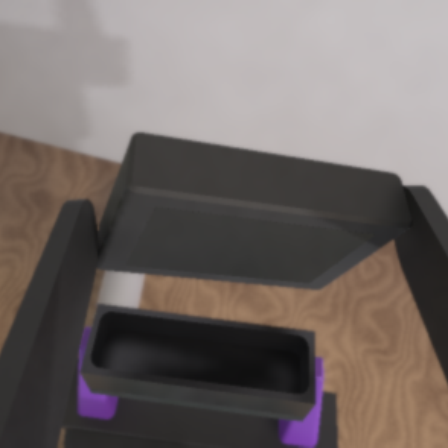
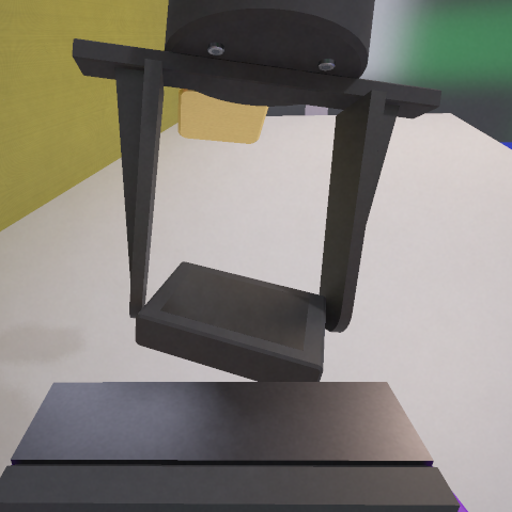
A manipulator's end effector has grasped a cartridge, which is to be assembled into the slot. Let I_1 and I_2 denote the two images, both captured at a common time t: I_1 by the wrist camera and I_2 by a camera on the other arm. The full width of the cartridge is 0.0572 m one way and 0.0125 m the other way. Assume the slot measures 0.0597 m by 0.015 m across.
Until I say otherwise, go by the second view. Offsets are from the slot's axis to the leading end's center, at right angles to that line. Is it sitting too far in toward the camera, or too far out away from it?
Too far out away from it
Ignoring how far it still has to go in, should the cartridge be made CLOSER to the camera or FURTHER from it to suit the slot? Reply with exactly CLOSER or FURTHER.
CLOSER
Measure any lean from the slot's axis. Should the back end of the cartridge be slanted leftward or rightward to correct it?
It should be slanted leftward.
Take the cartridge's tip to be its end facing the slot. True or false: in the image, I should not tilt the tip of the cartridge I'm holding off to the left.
True
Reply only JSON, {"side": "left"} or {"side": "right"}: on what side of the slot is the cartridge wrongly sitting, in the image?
{"side": "right"}
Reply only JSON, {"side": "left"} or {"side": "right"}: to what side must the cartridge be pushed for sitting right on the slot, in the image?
{"side": "left"}
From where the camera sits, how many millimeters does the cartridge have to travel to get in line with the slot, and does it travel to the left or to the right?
1 mm, to the left
